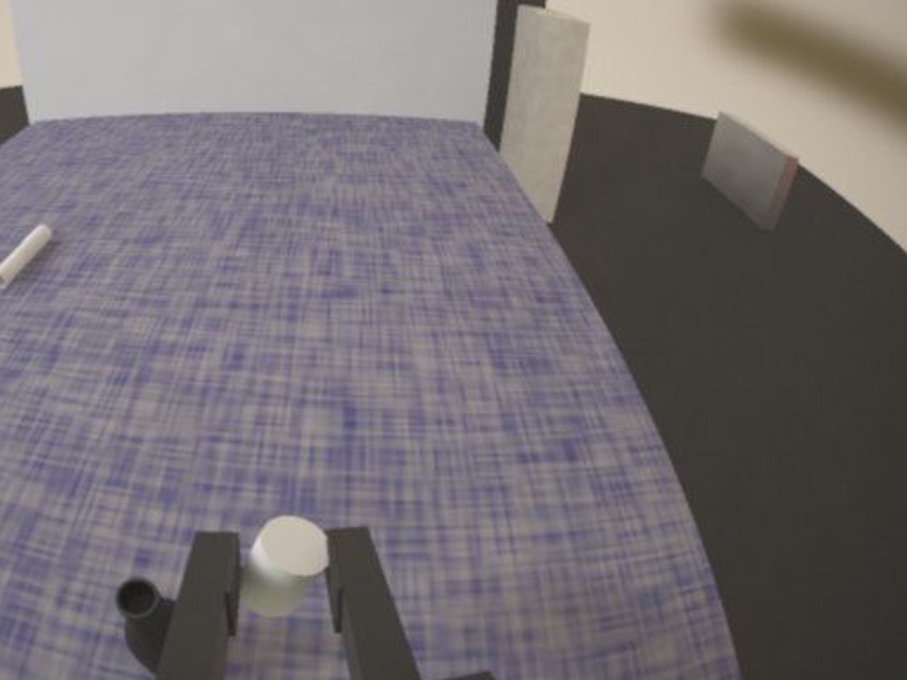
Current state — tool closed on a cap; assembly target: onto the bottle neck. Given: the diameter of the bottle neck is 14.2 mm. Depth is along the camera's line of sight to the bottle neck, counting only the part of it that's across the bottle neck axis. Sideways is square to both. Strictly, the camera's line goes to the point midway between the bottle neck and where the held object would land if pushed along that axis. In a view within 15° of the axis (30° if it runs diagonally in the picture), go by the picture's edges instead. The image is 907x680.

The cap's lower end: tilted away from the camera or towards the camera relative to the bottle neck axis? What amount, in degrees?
1° towards

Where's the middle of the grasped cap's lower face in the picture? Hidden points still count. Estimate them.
(268,589)

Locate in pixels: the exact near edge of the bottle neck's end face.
(143,617)

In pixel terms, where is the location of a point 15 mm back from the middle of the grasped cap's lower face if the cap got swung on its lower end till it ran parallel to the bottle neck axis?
(266,569)

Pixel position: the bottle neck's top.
(136,597)

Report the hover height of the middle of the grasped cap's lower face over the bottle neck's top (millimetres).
7

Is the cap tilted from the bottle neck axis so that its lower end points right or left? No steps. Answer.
left

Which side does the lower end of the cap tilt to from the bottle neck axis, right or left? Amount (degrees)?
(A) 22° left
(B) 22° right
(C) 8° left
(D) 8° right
A

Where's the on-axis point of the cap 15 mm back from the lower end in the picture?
(285,562)

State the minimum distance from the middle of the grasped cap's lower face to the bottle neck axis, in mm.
40
